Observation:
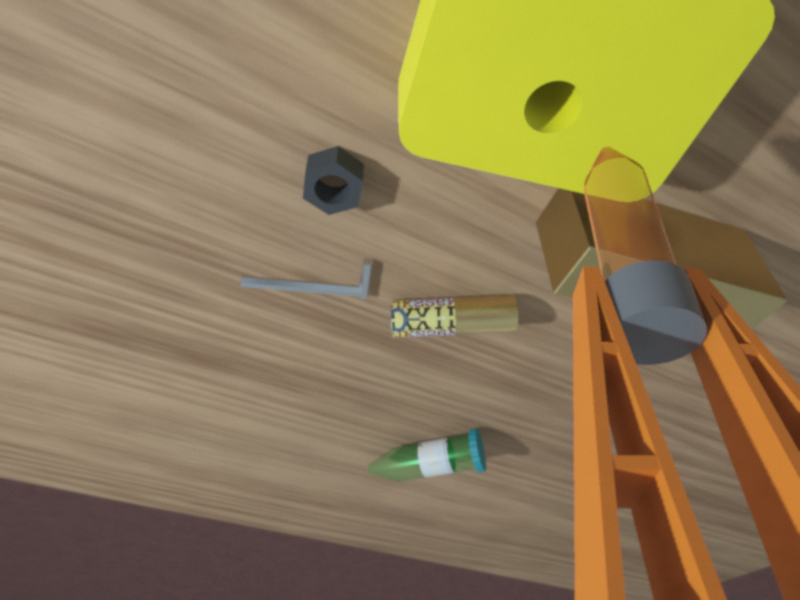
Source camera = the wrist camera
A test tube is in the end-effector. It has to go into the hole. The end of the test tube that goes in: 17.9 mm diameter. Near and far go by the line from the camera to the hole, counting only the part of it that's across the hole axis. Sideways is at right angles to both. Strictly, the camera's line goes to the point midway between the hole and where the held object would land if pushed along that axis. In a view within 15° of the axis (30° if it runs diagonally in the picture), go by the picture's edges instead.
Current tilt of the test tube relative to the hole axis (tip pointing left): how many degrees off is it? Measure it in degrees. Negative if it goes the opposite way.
-5
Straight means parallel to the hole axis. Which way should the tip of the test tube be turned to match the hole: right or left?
Left
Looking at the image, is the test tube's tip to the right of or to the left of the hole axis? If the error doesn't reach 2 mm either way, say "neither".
Right
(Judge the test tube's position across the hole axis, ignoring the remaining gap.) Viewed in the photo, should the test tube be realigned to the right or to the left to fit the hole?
Left
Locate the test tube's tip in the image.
(606, 152)
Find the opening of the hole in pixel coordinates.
(553, 107)
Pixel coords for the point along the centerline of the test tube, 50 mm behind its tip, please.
(635, 261)
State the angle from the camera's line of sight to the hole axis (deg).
32°
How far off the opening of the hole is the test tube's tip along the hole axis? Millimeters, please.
34 mm
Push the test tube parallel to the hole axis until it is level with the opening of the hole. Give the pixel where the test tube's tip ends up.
(583, 98)
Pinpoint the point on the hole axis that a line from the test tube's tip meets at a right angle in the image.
(572, 161)
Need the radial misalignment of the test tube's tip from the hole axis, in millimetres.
11 mm
